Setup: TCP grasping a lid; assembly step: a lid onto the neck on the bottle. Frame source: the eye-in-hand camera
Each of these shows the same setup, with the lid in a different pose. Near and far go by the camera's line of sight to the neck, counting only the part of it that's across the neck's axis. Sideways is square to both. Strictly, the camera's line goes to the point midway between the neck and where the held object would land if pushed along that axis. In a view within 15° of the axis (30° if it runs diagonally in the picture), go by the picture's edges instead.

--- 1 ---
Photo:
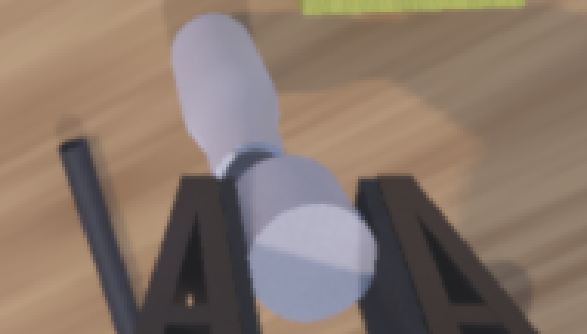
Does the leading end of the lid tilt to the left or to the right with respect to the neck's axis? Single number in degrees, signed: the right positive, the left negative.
-2.5
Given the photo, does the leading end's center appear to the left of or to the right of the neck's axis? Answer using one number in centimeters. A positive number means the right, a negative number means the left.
0.22
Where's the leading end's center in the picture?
(284, 208)

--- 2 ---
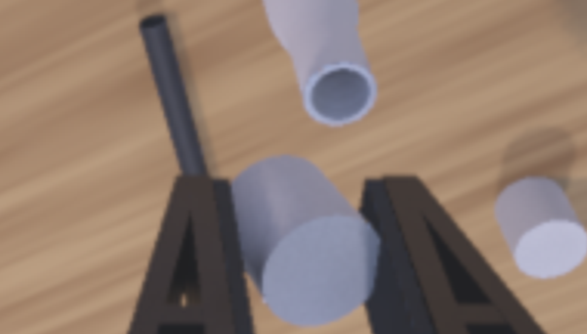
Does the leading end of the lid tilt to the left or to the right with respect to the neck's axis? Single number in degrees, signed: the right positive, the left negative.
-14.9
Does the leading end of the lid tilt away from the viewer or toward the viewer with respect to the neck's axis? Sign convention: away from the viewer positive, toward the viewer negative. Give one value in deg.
2.5
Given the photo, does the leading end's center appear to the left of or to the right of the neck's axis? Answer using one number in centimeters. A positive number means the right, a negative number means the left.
-1.20
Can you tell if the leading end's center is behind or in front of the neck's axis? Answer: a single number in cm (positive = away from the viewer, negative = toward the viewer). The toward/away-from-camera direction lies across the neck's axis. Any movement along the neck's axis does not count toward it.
-0.46
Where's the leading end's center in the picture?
(273, 207)

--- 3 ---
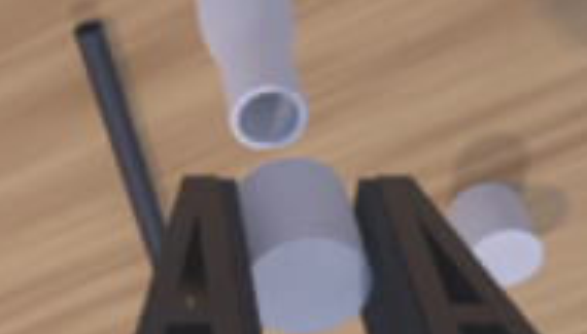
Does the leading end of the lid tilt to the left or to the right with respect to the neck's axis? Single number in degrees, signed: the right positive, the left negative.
0.0
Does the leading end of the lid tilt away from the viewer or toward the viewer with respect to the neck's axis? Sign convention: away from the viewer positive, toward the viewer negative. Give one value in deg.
0.0
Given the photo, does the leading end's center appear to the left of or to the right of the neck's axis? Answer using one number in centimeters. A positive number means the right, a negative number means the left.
0.00
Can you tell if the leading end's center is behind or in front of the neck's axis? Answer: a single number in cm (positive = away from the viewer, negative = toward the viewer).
0.00
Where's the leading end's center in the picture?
(288, 203)

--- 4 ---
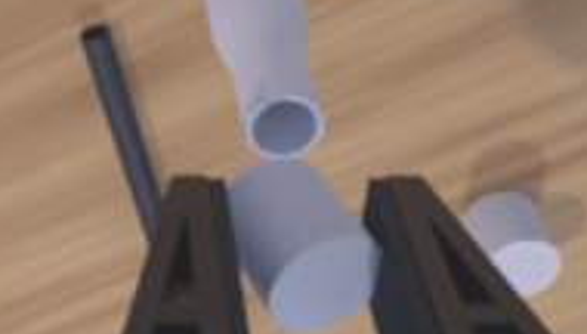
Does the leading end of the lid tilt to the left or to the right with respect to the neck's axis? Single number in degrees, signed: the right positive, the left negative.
-17.0
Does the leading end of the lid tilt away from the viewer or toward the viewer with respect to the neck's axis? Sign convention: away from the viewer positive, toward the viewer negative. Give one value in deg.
-6.6
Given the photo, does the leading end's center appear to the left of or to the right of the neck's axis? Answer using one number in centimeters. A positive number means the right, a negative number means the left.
-0.40
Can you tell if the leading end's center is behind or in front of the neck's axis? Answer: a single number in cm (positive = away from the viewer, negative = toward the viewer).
0.11
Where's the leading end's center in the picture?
(268, 204)

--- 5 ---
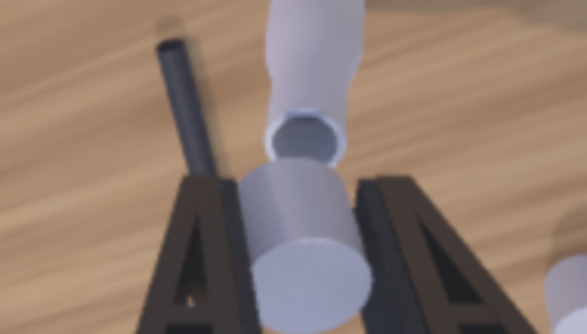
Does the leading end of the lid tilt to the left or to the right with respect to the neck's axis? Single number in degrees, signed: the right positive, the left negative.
-11.2
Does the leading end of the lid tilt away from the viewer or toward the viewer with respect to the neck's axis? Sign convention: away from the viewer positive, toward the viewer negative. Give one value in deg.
-2.4
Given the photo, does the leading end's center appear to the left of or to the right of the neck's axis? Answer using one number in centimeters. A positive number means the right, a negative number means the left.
-0.14
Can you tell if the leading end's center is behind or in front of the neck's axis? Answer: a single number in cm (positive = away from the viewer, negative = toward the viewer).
0.14
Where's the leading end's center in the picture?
(288, 203)

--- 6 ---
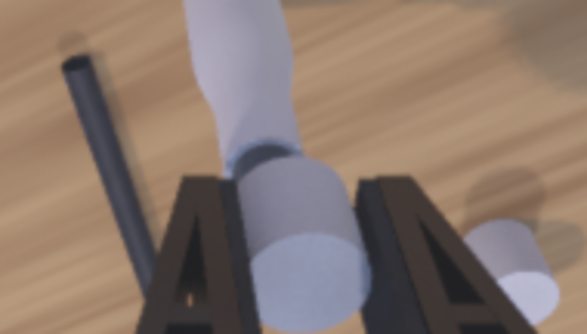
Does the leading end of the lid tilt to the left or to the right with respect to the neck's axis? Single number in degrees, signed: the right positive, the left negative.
0.2
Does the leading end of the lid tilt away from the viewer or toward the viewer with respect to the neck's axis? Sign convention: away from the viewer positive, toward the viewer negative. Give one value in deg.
2.1
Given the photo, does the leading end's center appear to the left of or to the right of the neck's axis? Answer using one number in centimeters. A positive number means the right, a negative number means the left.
0.19
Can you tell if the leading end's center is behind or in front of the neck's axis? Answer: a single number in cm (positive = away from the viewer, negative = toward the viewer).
0.17
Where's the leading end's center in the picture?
(288, 204)
